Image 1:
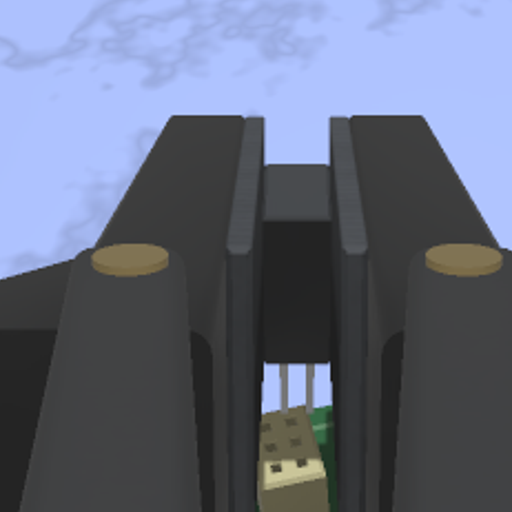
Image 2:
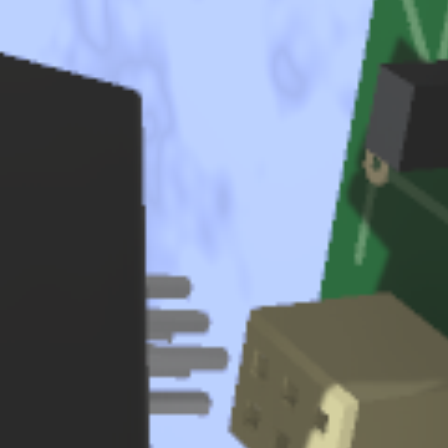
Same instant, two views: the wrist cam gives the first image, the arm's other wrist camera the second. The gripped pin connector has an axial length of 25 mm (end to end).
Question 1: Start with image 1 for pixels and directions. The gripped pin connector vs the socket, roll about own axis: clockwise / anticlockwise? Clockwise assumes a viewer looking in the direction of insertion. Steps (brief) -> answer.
Across its tip, its midline runs from (280, 392) to (313, 392)
Matched to the socket, that would run from (280, 395) to (313, 390)
So it's rolled about 12° clockwise
Answer: clockwise
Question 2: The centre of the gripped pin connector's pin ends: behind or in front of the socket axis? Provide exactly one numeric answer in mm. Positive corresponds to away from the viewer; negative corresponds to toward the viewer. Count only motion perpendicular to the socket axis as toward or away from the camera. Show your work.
Image 1: tip at (297, 392), socket at (283, 444)
Image 2: tip at (197, 344), socket at (284, 419)
Let g be the gap along the axis, d the offset away from image 1's camera, and s the offset to the right in image 1
s ≈ 1.9 mm
In image 1 it looks 4.8 mm out along the axis: 0.6 g + 0.8 d - 0.01 s = 4.8
In image 2 it looks 3.4 mm out along the axis: 0.85 g + 0.41 d - 0.35 s = 3.4
Solving: g = 2.9 mm, d = 3.8 mm
Answer: 3.8
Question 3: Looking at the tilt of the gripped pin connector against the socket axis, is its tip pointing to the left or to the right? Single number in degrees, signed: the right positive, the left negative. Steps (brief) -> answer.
Tip at (297, 392)
20 mm back along its center line: (297, 231)
If it were straight, that would be at (283, 251)
The difference has a component of 16.1 px to the right
At about 10.94 px/mm, that's 16.1 / 10.94 = 1.5 mm
Its tail end leans asin(1.5 / 20) = 4° that way, so its tip points to the left
Answer: -4
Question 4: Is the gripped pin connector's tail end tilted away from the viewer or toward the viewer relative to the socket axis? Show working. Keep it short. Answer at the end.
If it were straight, the gripped pin connector would be seen about 39° from end-on
It's seen about 47° from end-on
Its tail end leans 47 - 39 = 8° away from the viewer, so its tip points toward the viewer
Answer: away
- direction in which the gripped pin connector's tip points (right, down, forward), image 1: [0.00, 0.85, 0.53]
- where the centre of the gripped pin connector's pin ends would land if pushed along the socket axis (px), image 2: (253, 338)
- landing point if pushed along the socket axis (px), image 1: (298, 411)
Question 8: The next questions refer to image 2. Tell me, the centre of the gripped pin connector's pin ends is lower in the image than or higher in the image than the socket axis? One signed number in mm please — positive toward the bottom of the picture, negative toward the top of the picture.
-3.8
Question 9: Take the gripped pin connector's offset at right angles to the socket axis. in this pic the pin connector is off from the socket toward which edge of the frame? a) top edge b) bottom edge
a
